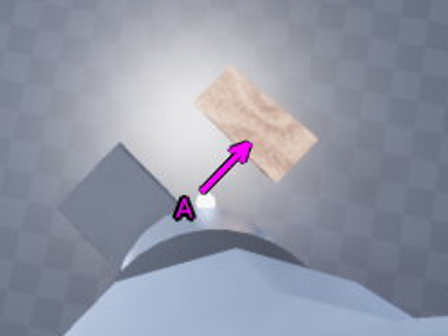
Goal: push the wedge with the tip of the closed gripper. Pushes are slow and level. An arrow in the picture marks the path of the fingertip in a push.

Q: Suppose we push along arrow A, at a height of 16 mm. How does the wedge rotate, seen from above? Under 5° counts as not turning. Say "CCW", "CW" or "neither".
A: neither
